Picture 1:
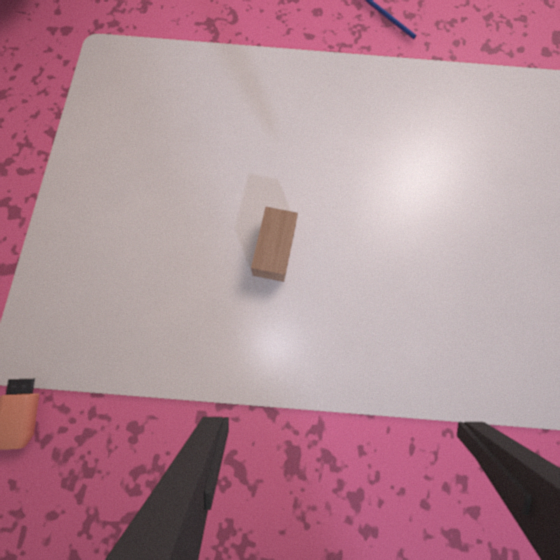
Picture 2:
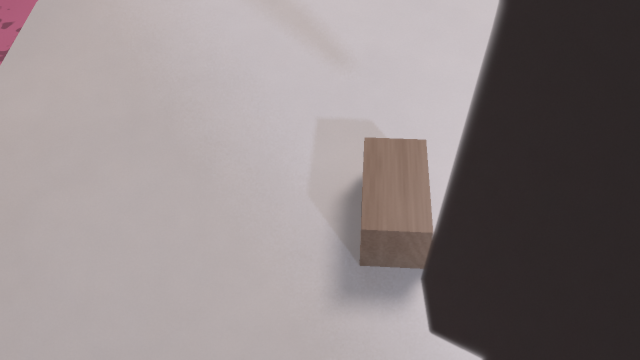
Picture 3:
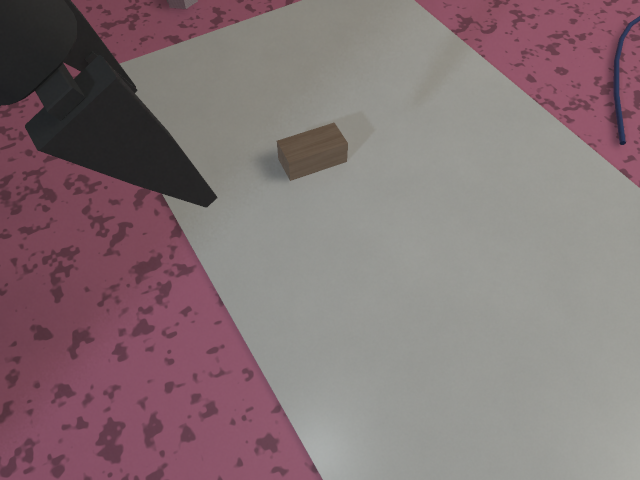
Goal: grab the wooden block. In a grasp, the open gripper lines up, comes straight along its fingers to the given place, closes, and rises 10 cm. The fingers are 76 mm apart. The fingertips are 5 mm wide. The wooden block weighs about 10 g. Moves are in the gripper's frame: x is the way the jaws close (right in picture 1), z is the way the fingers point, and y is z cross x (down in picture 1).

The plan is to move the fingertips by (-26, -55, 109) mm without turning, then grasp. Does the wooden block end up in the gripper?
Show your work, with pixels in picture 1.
Open fingertips: (212, 238) and (334, 241)
Their height above the table: 23 mm
Way in: clear.
Between the pads: nothing. They close 4 mm short of it.
Answer: No

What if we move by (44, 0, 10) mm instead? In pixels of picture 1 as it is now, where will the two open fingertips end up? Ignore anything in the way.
(353, 409) and (559, 413)

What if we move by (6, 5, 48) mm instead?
(255, 374) and (415, 378)
